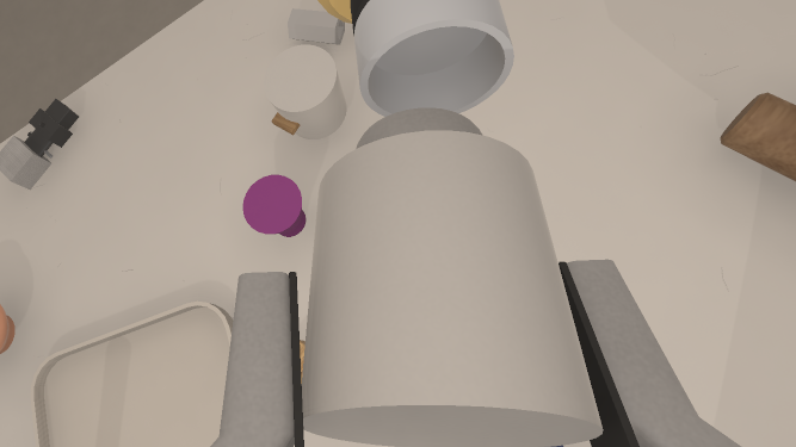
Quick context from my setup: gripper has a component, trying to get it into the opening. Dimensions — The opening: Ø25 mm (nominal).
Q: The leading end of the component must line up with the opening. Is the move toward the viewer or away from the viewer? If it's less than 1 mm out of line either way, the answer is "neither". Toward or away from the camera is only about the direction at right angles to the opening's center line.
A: Toward
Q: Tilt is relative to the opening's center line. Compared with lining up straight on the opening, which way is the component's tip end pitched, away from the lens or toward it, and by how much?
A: Away from the lens, 6°
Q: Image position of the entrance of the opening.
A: (434, 77)
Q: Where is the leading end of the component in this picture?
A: (417, 147)
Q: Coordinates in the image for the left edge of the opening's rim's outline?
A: (369, 93)
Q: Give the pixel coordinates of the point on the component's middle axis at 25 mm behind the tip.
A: (427, 263)
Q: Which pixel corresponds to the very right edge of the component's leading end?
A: (480, 138)
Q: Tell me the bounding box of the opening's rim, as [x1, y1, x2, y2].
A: [368, 26, 504, 117]
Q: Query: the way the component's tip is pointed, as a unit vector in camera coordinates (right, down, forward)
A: [0.06, -0.86, 0.50]
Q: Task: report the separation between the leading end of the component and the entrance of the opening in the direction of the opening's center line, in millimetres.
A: 9.3
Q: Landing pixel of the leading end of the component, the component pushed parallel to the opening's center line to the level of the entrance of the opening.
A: (411, 109)
